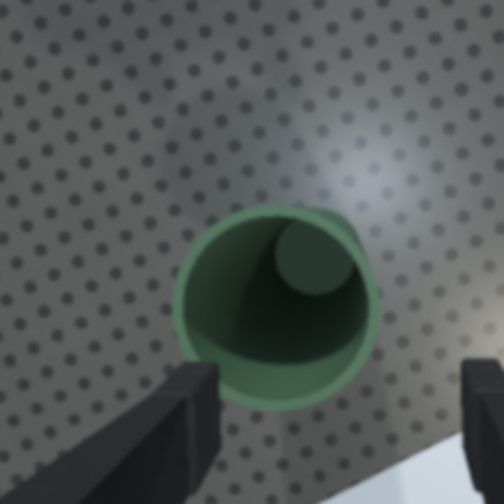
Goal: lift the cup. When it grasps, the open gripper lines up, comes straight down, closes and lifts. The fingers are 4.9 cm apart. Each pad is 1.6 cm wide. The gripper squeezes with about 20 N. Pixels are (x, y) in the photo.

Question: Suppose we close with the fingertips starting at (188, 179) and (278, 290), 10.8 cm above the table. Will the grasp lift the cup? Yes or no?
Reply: Yes
